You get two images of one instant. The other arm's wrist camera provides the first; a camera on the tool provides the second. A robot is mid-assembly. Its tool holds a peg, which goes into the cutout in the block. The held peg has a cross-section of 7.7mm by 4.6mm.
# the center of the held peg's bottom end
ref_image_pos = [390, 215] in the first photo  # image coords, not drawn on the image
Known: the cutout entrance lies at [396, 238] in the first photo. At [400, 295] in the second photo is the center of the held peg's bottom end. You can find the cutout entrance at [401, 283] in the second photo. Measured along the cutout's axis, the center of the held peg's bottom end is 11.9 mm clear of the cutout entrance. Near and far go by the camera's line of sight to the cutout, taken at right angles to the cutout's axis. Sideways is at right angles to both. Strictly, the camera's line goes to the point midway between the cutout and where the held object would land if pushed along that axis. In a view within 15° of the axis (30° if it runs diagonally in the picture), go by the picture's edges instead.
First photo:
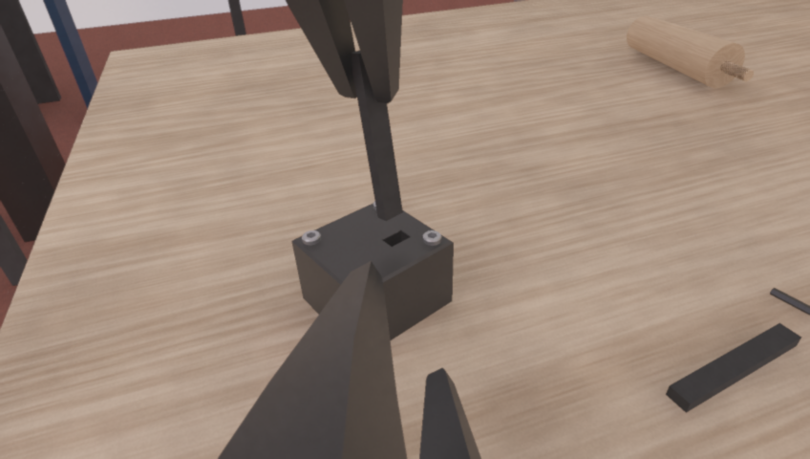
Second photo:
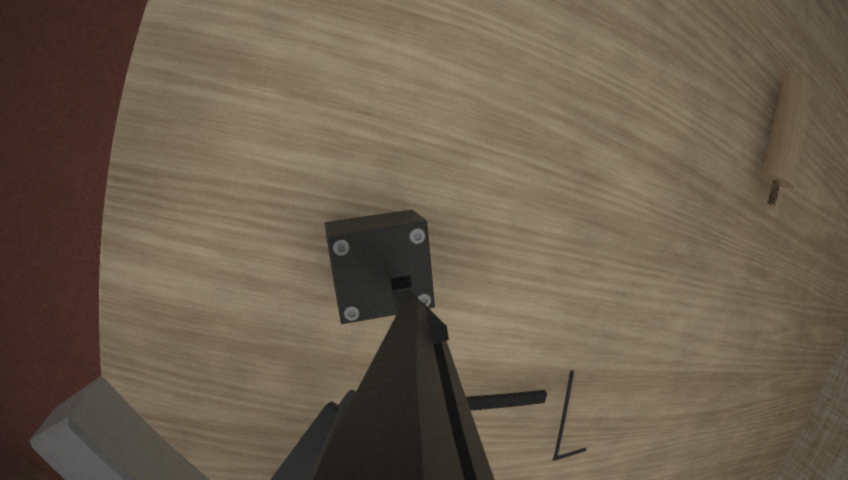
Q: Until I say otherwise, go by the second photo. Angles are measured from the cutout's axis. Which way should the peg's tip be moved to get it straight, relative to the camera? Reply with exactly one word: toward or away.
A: toward

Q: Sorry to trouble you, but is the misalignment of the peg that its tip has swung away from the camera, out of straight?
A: Yes

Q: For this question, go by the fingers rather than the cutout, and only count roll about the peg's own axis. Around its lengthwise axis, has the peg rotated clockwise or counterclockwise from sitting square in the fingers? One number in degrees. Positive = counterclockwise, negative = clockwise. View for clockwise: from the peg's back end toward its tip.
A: -24.2
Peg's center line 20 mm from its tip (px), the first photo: [381, 161]
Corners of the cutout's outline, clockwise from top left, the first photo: [382, 239], [400, 229], [410, 236], [391, 246]
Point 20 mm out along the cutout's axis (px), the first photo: [393, 191]
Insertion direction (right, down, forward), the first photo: [0.03, 0.81, 0.58]
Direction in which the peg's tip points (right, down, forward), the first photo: [0.13, 0.87, 0.48]
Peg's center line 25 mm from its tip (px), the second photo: [413, 310]
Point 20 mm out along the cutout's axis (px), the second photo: [411, 299]
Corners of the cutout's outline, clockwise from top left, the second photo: [390, 278], [410, 275], [411, 287], [392, 290]
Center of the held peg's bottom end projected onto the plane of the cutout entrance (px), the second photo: [395, 286]
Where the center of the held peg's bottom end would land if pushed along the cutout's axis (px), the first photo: [392, 242]
